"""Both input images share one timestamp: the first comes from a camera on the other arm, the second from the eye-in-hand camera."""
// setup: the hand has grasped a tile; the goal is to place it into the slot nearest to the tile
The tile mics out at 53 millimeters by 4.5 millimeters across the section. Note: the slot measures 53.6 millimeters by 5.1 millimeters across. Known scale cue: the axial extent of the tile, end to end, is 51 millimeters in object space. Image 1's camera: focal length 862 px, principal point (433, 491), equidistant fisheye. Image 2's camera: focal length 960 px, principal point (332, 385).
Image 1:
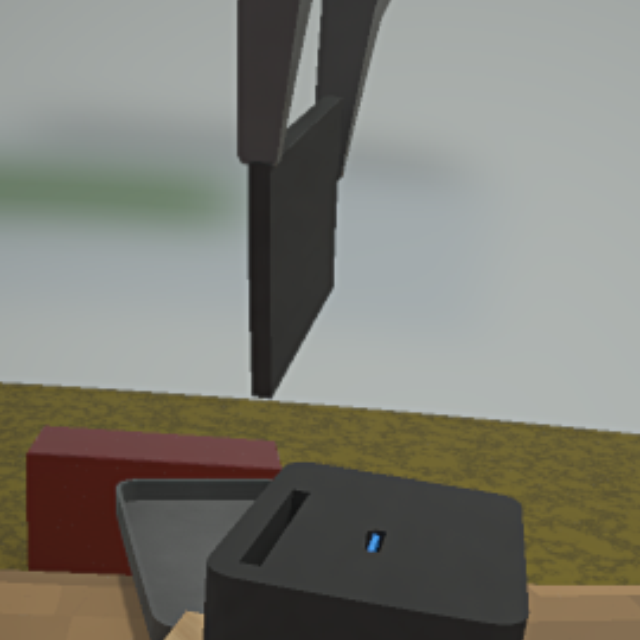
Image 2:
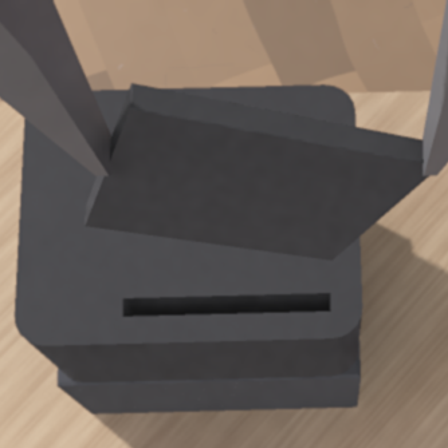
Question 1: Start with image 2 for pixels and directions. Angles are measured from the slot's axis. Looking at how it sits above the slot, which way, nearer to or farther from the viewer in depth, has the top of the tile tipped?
Toward the viewer

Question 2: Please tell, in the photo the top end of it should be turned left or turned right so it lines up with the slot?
left

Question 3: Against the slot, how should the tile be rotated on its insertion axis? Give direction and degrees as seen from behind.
Anticlockwise 2°

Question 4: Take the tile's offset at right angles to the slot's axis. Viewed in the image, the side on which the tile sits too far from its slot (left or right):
Right

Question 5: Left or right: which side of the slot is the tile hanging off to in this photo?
right

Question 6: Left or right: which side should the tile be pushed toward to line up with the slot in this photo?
left
